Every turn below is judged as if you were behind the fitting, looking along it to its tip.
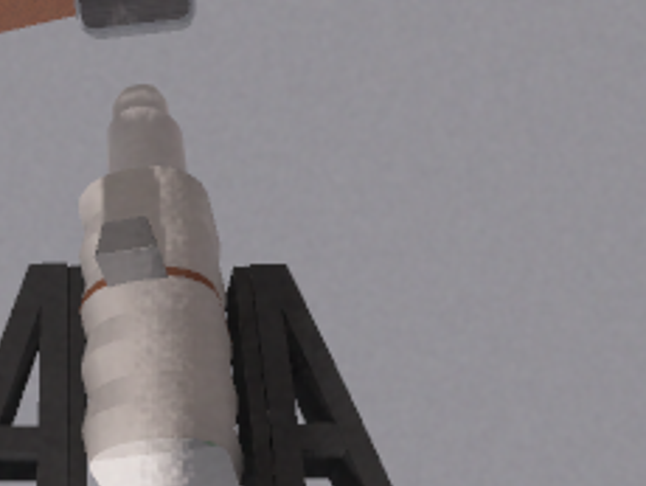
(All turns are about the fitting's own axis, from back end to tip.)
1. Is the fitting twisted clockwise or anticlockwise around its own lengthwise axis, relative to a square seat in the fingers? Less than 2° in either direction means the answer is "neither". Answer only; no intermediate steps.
Anticlockwise
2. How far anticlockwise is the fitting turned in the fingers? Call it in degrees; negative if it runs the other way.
16
